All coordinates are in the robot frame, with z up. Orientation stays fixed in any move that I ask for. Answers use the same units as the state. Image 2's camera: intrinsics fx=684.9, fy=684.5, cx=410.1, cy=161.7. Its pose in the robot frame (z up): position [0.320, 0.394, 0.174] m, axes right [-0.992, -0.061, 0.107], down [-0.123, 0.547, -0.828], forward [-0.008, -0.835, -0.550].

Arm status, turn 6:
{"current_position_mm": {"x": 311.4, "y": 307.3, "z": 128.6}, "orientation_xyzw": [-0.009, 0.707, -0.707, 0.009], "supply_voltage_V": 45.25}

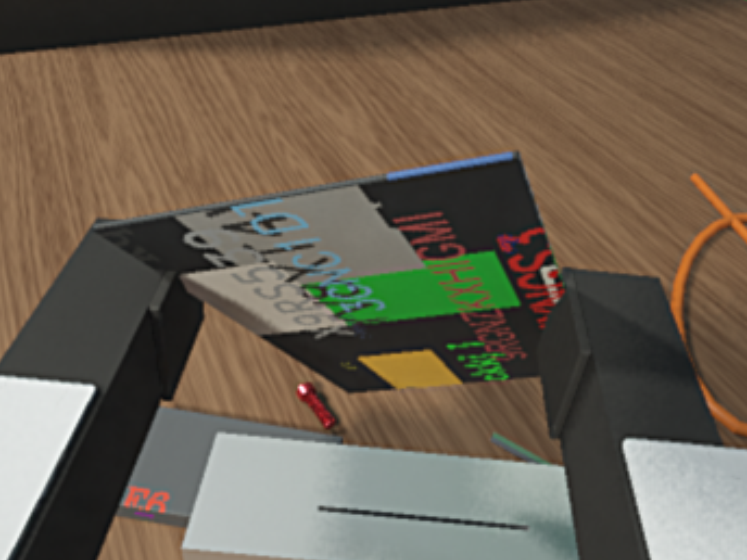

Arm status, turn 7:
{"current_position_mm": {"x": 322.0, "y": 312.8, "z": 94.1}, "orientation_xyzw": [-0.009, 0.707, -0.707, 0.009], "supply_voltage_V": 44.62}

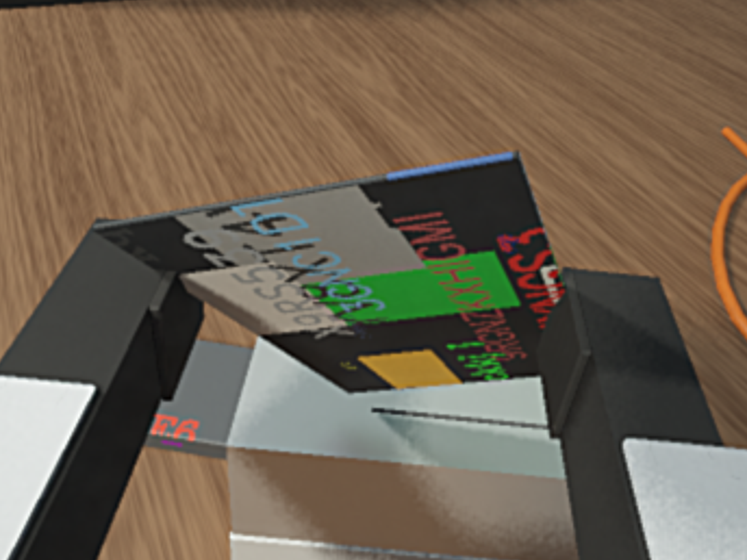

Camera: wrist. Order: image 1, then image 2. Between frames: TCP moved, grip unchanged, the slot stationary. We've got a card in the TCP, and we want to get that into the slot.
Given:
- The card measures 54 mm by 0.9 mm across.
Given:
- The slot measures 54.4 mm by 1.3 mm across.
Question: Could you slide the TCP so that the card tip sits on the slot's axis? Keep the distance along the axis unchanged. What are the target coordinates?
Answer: {"x": 314.1, "y": 309.3, "z": 94.1}
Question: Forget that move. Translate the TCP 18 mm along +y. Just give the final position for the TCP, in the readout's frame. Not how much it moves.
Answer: {"x": 322.0, "y": 330.8, "z": 94.1}
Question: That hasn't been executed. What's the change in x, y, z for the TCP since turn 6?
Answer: {"x": 10.6, "y": 5.5, "z": -34.5}
